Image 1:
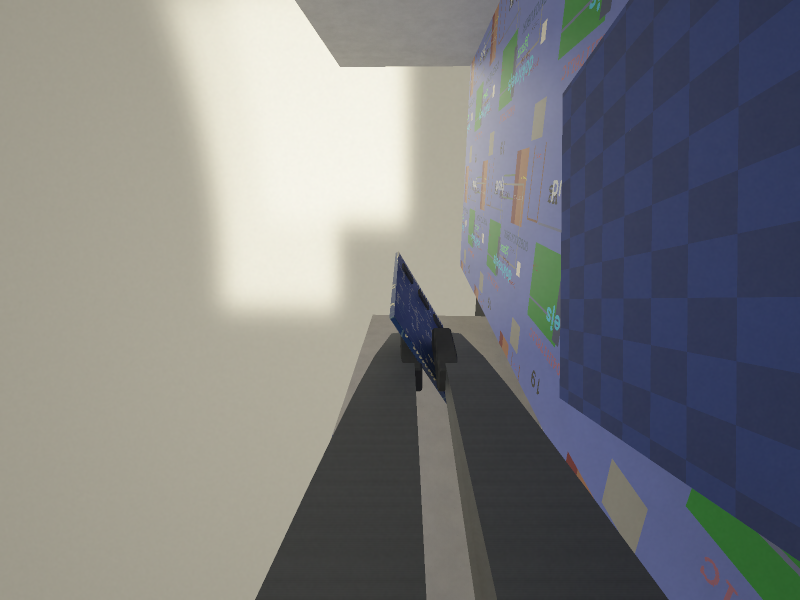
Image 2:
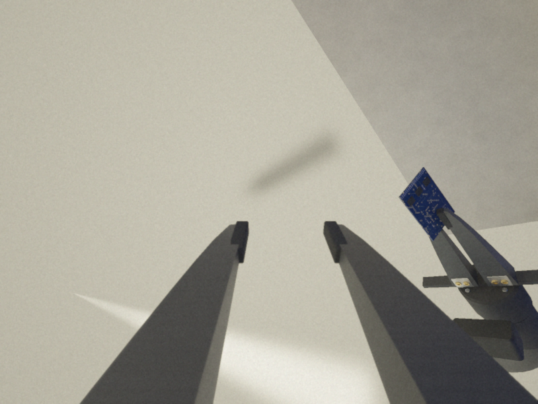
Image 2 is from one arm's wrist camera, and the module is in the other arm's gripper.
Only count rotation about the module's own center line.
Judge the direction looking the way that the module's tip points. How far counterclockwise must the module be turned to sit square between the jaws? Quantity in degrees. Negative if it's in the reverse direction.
-30
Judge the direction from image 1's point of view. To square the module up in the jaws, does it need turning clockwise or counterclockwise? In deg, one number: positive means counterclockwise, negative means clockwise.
-30
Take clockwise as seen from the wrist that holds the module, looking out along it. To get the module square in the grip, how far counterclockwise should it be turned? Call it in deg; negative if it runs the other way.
-30
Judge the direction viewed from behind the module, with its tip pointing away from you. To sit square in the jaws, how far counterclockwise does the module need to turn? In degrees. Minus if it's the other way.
-30
